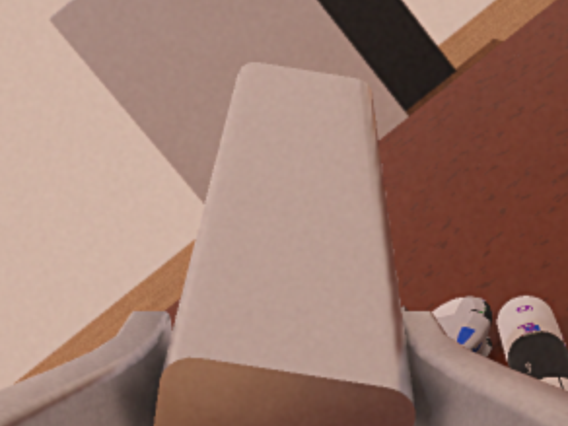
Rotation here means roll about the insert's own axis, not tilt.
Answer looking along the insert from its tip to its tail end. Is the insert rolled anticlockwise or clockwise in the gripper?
Anticlockwise
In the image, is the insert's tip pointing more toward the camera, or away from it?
Away
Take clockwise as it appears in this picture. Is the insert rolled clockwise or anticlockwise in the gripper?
Clockwise
